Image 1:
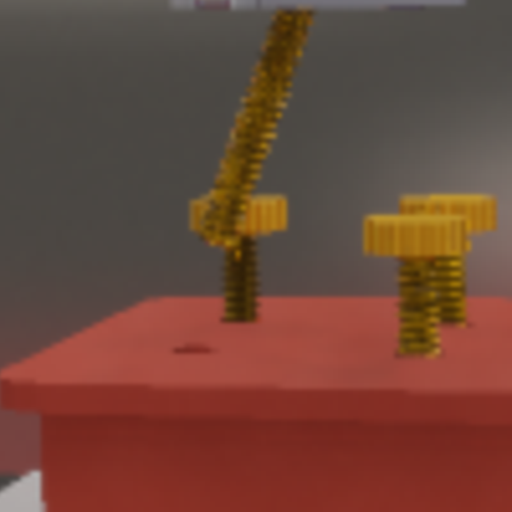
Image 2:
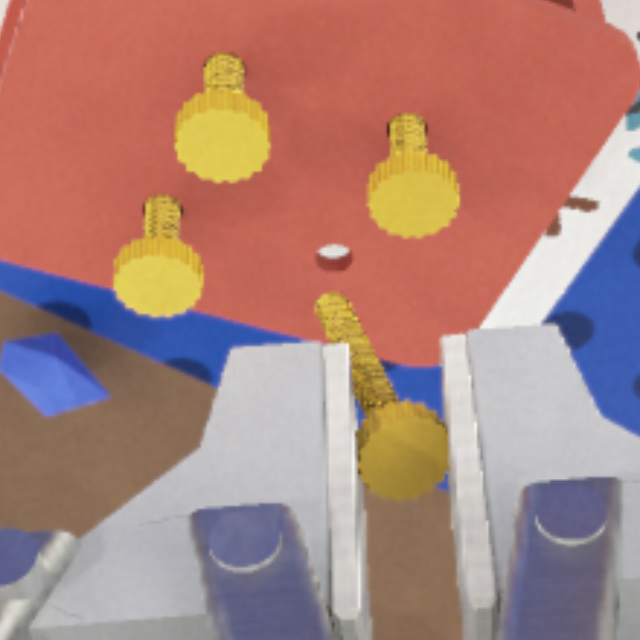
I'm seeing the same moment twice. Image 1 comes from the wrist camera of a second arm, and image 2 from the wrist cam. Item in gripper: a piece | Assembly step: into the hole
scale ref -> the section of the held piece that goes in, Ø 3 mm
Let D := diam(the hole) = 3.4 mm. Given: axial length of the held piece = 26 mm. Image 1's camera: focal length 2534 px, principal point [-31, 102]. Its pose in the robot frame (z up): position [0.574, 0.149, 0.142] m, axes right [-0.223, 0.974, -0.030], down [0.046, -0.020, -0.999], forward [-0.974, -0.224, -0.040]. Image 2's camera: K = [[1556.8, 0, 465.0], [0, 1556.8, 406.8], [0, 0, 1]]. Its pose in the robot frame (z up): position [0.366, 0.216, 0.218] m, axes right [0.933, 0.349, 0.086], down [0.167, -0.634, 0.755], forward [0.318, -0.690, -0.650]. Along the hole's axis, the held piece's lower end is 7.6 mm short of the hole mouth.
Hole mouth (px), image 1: [193, 349]
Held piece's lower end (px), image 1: [215, 240]
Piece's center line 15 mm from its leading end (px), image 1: [285, 42]
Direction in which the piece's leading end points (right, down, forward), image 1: [-0.31, 0.93, 0.20]
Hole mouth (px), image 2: [334, 258]
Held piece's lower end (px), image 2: [331, 305]
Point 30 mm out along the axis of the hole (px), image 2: [346, 528]
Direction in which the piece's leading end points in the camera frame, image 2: [-0.28, -0.49, 0.83]
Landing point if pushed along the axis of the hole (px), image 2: [329, 244]
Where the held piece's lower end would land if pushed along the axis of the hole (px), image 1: [217, 347]

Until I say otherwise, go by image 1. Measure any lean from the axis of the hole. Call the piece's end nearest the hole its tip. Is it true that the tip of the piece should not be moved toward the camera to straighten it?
No

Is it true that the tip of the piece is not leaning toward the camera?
Yes

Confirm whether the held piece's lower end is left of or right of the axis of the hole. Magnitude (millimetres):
Right, 1.7 mm

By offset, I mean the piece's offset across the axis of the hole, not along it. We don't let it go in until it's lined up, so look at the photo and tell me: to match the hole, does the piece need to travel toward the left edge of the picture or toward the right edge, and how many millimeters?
Toward the left edge, 1.7 mm

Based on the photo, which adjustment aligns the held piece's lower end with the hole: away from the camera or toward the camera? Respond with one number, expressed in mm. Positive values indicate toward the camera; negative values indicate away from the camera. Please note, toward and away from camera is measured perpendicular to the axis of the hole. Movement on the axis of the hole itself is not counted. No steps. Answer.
0.7

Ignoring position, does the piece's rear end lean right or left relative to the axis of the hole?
Right

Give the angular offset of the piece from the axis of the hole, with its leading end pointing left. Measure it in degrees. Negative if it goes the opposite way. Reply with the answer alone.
20

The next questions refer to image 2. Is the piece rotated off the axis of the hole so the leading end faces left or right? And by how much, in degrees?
Left, 11°

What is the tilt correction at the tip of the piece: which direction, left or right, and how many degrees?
Right, 11°
